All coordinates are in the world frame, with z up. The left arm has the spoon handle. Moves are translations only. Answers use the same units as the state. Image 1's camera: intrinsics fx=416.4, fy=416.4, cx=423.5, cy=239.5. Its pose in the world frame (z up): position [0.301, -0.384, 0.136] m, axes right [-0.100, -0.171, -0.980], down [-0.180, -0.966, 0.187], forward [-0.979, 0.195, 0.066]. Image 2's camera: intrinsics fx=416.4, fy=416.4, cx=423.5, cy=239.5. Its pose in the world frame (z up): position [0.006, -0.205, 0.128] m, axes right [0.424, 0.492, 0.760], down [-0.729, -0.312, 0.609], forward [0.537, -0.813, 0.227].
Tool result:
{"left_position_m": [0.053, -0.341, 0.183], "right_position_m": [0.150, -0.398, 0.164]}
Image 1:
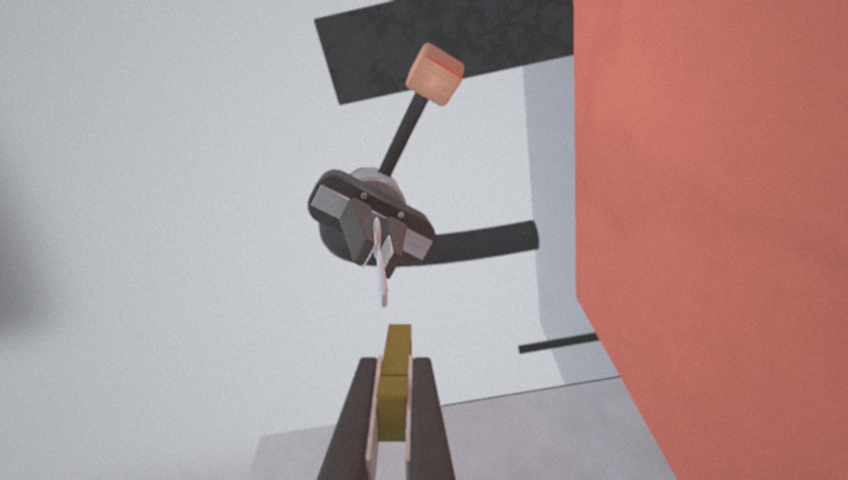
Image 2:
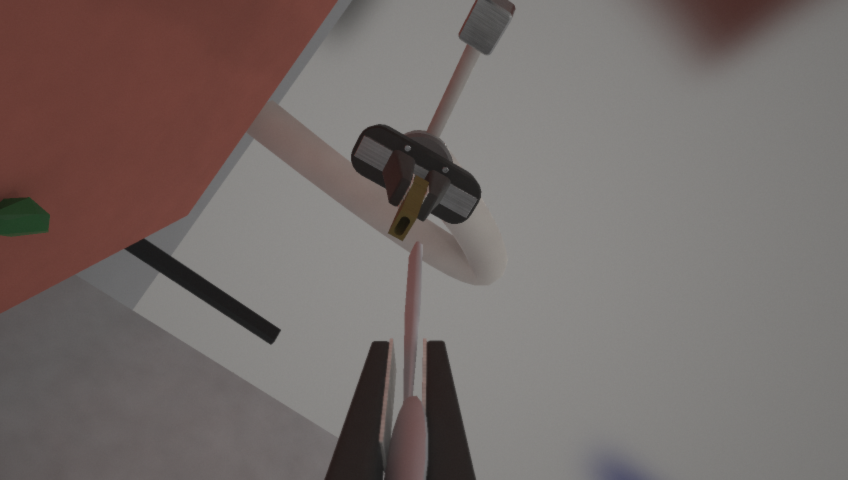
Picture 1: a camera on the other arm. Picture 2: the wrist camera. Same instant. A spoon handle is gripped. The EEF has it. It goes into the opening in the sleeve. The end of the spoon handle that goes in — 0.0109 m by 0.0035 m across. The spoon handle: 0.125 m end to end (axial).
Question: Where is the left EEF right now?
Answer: [0.053, -0.341, 0.183]
